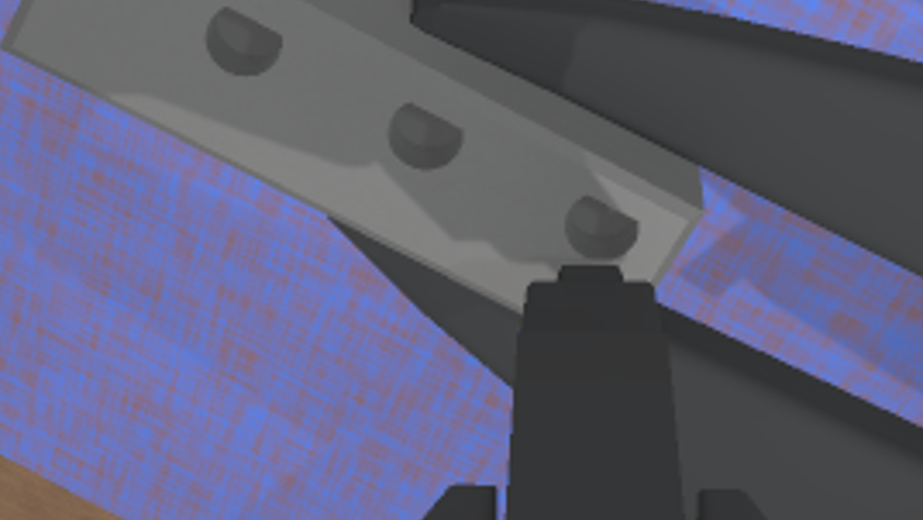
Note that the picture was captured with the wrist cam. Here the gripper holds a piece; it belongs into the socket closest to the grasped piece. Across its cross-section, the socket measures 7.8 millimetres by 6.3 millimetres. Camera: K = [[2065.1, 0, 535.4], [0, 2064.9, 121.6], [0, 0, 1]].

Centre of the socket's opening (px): (602, 226)
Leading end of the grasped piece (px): (590, 281)
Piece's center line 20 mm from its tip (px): (591, 368)
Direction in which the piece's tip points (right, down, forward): [0.02, -0.33, 0.94]
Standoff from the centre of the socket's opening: 4.5 mm
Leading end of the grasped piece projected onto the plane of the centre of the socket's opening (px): (590, 263)
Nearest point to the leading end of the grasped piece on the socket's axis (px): (602, 244)
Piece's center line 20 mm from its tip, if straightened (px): (589, 373)
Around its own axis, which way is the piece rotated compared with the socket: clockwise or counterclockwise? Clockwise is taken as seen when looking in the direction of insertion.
Counterclockwise
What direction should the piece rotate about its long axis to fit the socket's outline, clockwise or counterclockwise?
Clockwise
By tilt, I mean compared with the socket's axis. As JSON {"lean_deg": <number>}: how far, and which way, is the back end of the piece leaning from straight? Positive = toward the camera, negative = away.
{"lean_deg": 2}
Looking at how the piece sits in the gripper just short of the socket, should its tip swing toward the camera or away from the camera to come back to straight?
Its tip should swing 2° toward the camera.
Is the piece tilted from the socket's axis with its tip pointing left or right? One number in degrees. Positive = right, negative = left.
-1
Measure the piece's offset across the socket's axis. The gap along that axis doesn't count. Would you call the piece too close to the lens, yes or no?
No
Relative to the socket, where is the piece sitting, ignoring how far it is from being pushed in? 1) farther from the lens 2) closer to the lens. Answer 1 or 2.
1
